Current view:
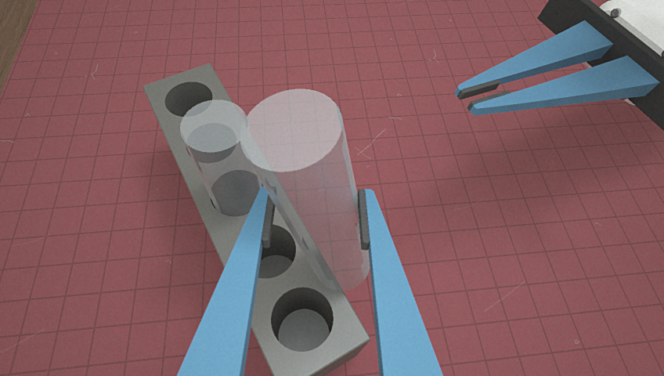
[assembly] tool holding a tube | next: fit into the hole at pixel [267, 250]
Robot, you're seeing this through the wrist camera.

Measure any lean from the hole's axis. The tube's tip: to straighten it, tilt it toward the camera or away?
Away, by 2°.
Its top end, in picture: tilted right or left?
left
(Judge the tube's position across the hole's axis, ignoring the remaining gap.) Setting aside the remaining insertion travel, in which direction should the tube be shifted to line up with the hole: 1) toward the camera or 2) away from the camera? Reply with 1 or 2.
2
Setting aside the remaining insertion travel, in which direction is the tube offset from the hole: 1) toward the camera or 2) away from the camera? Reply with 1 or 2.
1
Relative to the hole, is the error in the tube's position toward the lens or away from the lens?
Toward the lens
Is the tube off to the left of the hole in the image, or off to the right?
It's off to the right.
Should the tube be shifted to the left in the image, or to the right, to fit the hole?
It should be shifted to the left.
